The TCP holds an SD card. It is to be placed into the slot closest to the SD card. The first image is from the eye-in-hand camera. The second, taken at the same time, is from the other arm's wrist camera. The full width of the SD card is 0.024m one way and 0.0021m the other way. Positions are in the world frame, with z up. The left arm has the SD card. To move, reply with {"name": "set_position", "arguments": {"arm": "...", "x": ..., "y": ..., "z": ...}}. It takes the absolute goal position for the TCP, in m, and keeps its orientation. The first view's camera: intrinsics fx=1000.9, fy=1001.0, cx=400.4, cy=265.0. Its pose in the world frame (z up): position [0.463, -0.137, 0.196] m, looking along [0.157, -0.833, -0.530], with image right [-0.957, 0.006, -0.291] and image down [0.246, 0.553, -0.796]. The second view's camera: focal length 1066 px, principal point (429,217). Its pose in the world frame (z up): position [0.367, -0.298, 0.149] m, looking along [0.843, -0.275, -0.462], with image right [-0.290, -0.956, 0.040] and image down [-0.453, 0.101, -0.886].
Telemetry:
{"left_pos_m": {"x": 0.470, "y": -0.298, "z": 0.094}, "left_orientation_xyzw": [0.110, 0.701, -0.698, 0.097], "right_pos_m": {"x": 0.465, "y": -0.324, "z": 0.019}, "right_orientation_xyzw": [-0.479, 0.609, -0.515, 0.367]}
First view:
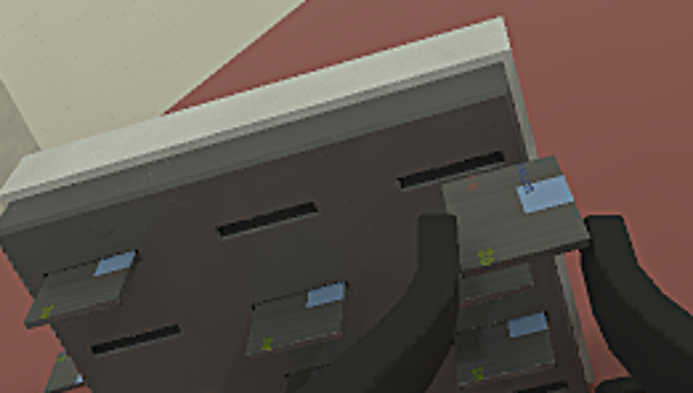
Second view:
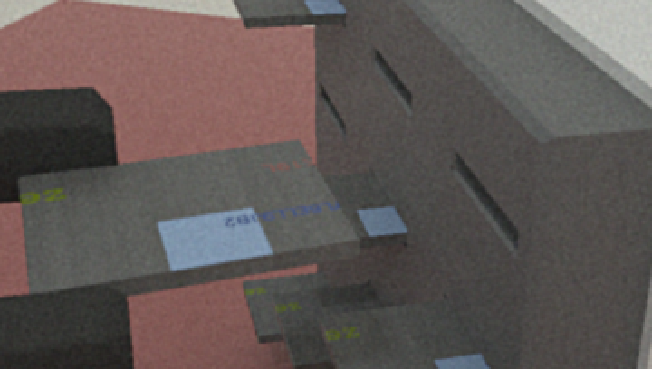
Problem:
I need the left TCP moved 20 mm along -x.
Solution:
{"name": "set_position", "arguments": {"arm": "left", "x": 0.450, "y": -0.298, "z": 0.094}}

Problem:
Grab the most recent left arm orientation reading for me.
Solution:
[0.110, 0.701, -0.698, 0.097]
